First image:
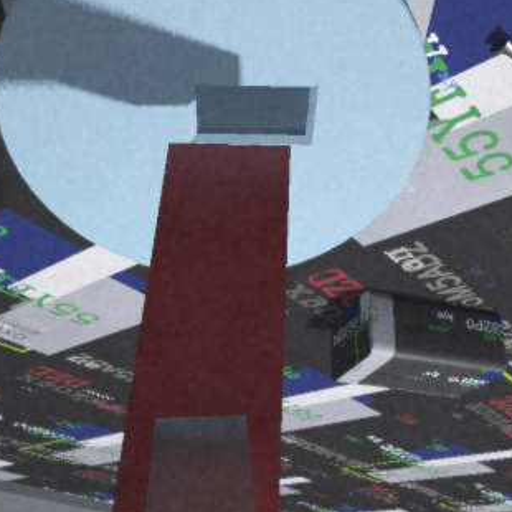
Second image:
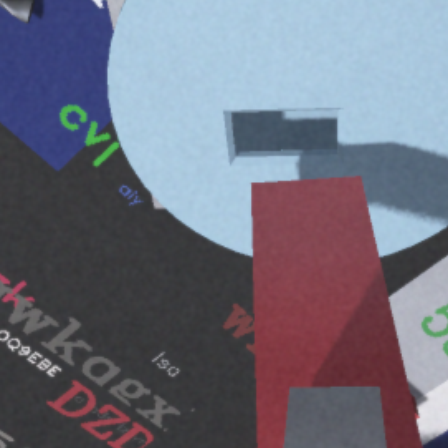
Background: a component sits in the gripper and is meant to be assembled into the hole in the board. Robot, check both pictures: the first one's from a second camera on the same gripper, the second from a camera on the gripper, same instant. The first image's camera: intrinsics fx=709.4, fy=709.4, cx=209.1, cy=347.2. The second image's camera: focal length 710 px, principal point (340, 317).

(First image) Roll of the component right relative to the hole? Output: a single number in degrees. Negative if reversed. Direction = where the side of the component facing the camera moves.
-1
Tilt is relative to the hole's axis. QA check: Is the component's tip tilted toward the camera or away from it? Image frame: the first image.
The tip is tilted 5° toward the camera.
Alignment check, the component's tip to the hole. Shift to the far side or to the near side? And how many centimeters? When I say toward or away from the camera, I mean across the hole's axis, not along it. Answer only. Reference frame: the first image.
far side, 0.22 cm
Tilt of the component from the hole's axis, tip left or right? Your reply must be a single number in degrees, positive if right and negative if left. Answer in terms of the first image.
2
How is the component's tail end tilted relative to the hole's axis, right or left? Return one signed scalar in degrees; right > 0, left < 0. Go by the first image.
-2
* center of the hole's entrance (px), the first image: (251, 115)
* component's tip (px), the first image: (229, 164)
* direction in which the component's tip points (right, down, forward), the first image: [0.08, -0.86, 0.51]
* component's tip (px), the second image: (307, 201)
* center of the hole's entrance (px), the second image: (286, 137)
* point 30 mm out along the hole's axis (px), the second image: (289, 236)
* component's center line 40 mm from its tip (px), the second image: (325, 350)
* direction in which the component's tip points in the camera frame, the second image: [-0.10, -0.69, 0.72]
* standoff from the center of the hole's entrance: 1.76 cm
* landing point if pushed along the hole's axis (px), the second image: (303, 146)
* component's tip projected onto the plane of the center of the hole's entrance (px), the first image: (232, 104)
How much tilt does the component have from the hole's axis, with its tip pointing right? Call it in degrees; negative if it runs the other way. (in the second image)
-2
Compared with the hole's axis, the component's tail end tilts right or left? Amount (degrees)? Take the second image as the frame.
right, 2 degrees
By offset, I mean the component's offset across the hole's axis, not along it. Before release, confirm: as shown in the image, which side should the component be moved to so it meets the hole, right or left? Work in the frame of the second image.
Left
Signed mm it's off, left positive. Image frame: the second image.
-3.6 mm
